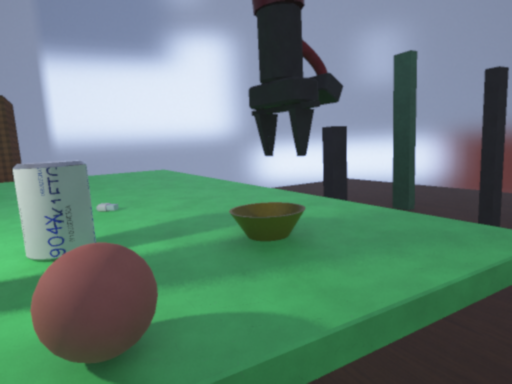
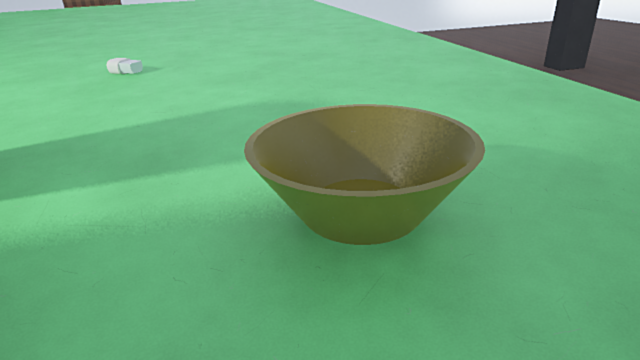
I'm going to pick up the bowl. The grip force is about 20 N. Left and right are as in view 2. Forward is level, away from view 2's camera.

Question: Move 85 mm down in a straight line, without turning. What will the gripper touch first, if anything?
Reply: Nothing
